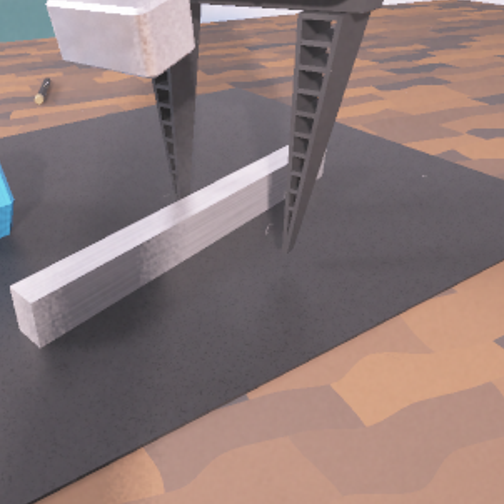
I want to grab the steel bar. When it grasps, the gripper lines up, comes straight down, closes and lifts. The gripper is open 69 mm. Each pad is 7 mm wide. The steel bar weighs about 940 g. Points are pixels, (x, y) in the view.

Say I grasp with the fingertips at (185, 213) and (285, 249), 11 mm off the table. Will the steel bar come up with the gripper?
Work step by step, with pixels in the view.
Way in: clear.
The fingers overlap it by 16 mm from their tips.
Width at the pads: 19 mm
Once gripped, the pads press on it about 5° from head-on.
Weight: about 940 g
Center of mass: (202, 218), 2 mm horizontally from the middle of where it's gripped
The pads can hold that.
Answer: Yes
